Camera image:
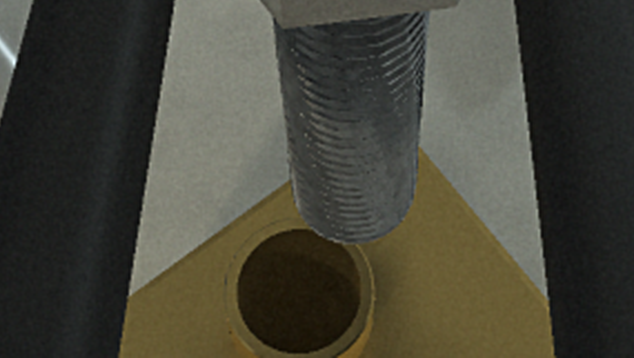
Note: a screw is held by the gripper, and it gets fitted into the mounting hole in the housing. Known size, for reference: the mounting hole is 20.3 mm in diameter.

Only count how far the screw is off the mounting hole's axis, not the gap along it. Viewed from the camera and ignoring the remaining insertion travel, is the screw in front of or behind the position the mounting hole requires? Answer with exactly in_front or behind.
behind
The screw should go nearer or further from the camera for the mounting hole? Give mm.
Nearer, 11.8 mm.
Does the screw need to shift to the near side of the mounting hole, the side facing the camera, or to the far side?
near
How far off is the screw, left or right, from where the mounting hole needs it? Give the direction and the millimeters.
8.9 mm right
